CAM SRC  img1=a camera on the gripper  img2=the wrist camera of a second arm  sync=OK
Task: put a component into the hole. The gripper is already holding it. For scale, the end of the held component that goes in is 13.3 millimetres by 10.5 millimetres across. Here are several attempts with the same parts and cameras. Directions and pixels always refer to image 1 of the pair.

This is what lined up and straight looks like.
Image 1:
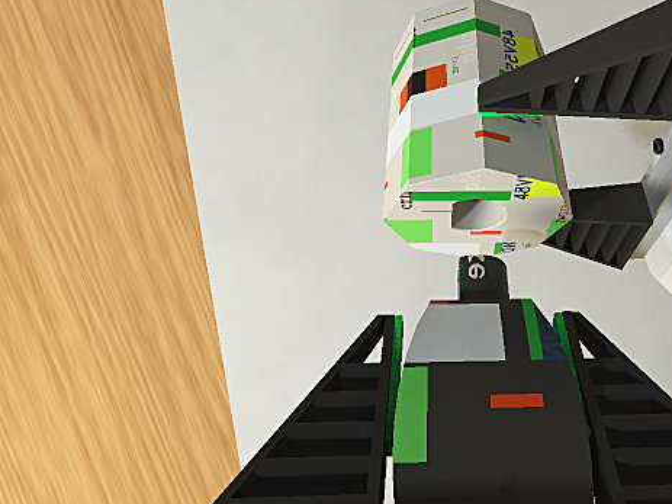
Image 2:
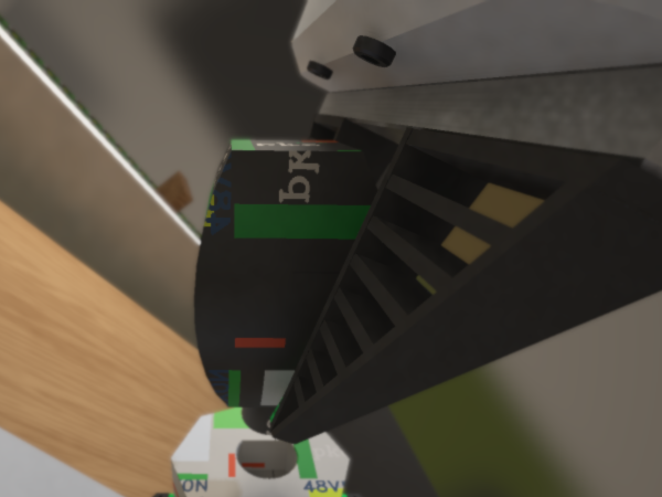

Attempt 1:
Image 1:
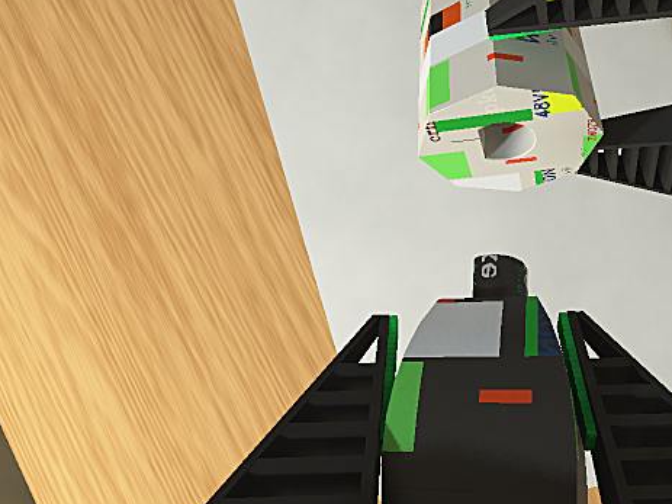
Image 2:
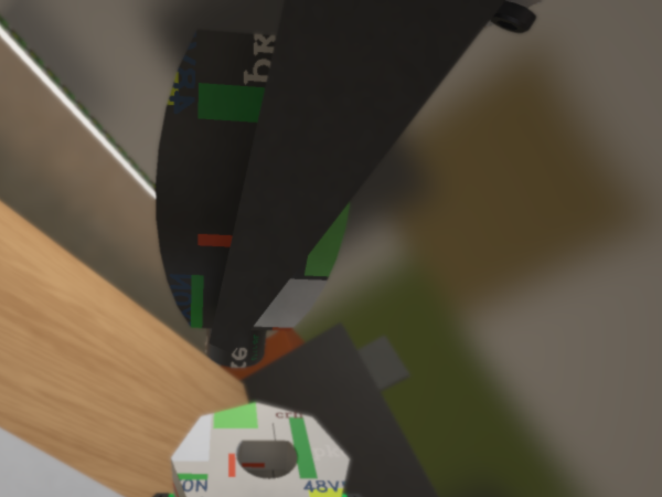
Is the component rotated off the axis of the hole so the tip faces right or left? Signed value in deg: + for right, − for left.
+5
